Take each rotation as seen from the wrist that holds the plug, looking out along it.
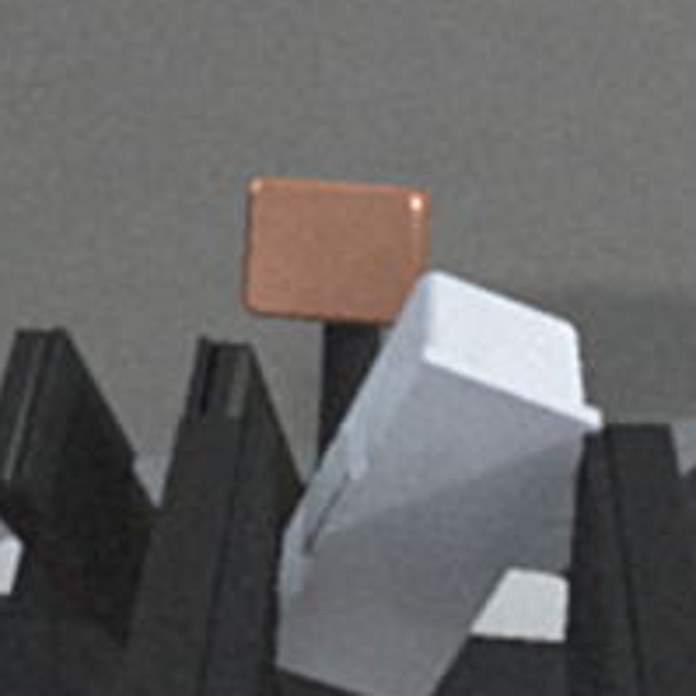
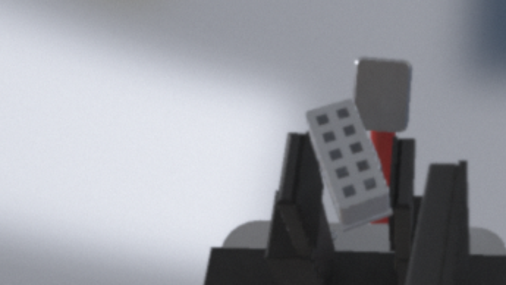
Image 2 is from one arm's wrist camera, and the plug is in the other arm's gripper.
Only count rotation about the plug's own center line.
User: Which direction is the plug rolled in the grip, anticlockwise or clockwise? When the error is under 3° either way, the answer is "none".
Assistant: Clockwise
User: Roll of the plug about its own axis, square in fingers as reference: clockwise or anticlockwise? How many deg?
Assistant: Clockwise, 23.6°
